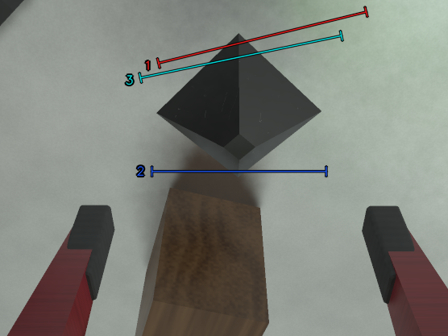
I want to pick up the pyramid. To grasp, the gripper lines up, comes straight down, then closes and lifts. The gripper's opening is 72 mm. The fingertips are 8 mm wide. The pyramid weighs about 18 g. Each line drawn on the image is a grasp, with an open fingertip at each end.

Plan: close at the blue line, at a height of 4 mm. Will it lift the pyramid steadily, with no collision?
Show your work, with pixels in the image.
Open fingertips: (151, 171) and (326, 171)
Way in: clear.
The fingers overlap it by 5 mm from their tips.
They meet a corner or a slope.
That's too steep for friction to hold.
Answer: No.
